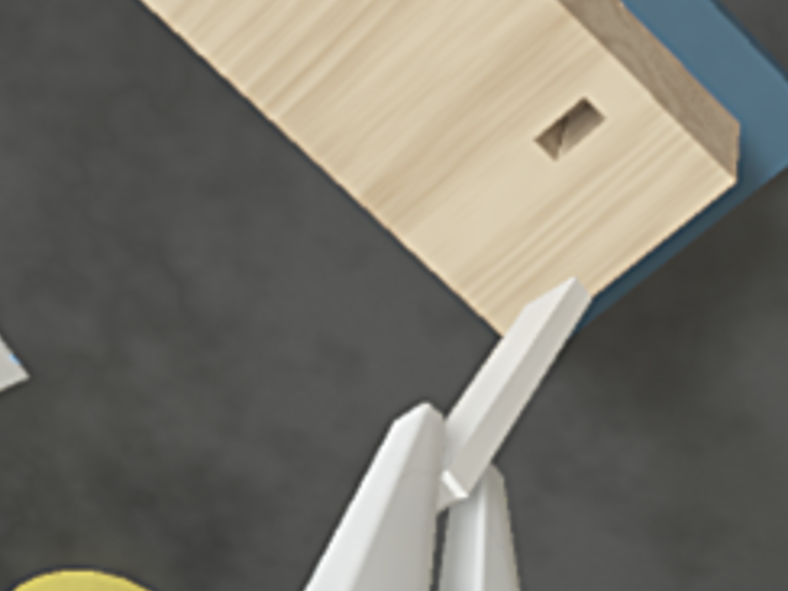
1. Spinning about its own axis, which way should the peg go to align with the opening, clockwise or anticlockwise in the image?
It should go anticlockwise.
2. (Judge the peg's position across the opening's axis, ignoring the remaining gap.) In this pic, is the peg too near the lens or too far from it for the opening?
Too far
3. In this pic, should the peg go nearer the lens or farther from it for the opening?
Nearer
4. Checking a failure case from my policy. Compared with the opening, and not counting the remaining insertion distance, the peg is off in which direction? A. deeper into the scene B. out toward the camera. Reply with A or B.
A
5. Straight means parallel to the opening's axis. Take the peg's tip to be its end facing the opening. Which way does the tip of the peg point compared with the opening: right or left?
Right
